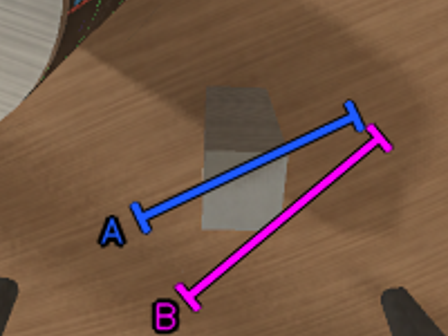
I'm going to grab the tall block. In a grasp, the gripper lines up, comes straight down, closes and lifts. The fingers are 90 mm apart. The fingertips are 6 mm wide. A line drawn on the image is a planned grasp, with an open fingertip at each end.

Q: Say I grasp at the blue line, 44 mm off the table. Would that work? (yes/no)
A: yes
